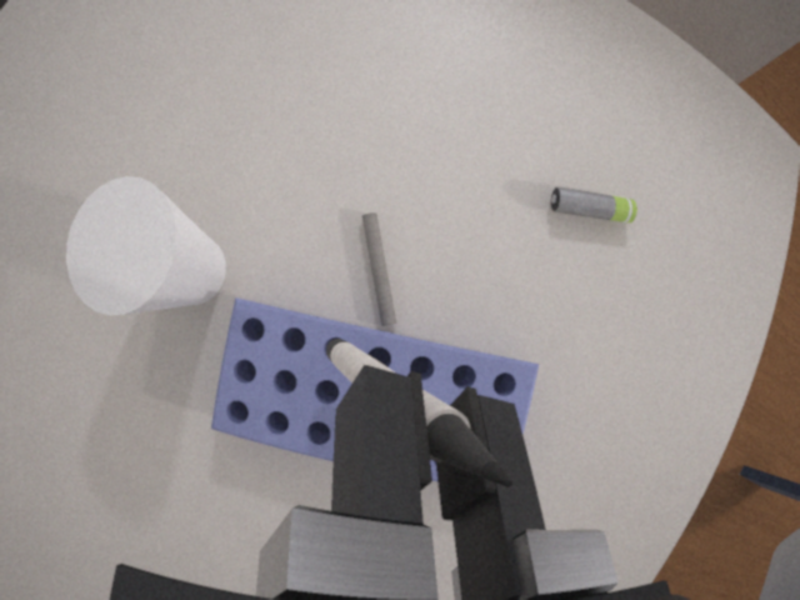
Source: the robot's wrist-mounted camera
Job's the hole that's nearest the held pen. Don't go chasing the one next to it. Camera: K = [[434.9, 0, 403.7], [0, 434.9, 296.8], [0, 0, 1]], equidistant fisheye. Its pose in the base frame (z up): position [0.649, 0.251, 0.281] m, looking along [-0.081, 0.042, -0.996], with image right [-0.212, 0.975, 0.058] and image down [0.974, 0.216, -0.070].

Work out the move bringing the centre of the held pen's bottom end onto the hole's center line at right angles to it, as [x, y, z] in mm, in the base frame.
[1.2, -2.5, 0.0]
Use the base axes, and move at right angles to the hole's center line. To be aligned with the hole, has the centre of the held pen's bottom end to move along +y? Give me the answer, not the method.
No
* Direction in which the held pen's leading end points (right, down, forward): [-0.33, -0.03, 0.94]
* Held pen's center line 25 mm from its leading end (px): (350, 361)
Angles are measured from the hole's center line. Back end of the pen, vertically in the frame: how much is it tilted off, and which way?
6°, down
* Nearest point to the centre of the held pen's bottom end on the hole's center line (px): (331, 351)
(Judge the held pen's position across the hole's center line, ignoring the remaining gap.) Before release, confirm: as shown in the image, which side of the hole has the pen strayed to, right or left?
Right
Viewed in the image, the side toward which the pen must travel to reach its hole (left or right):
Left
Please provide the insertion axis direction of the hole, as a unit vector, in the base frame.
[0.00, 0.00, -1.00]
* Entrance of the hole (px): (336, 349)
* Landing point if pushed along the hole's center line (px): (341, 348)
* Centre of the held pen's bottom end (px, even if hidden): (337, 350)
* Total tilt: 17 degrees
